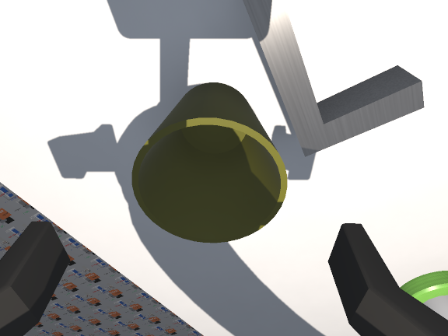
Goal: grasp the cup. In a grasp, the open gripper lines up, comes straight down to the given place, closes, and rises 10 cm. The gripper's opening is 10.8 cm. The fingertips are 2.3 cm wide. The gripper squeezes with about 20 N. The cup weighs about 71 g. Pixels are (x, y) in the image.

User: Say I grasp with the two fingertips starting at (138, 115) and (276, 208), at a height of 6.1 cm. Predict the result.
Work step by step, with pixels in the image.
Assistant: Way in: clear.
The fingers overlap it by 2.7 cm from their tips.
Width at the pads: 8.4 cm
Once gripped, the pads press on it head-on.
Weight: about 71 g
Center of mass: (212, 148), 0.1 cm horizontally from the middle of where it's gripped
The pads can hold that.
Answer: It's held firmly, and lifts cleanly.
